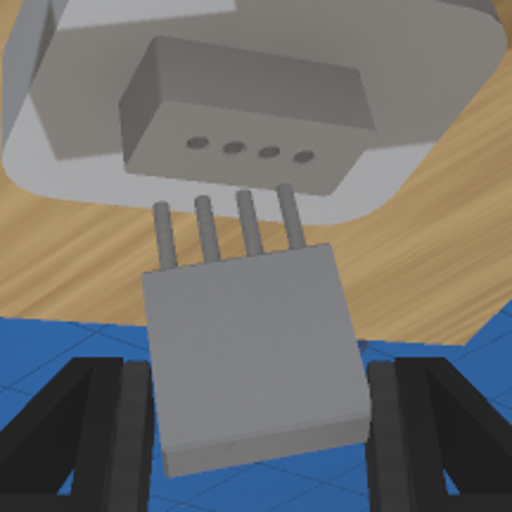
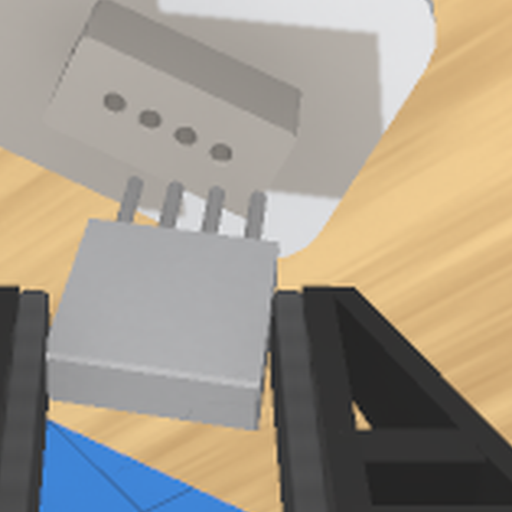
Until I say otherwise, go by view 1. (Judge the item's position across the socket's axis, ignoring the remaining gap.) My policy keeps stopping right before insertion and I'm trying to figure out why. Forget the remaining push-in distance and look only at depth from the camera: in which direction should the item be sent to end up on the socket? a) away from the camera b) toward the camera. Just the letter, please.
a
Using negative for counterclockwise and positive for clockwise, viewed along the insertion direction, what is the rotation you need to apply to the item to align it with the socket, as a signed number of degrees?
+23°
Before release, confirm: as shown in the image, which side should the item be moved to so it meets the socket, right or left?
Right
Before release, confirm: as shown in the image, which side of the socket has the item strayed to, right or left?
Left
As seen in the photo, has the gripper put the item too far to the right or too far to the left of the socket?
It has put it too far to the left.
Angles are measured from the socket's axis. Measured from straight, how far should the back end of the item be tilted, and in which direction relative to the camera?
2°, away from the camera
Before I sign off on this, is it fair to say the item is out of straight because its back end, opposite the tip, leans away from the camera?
No
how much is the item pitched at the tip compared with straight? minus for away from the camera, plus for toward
-2°
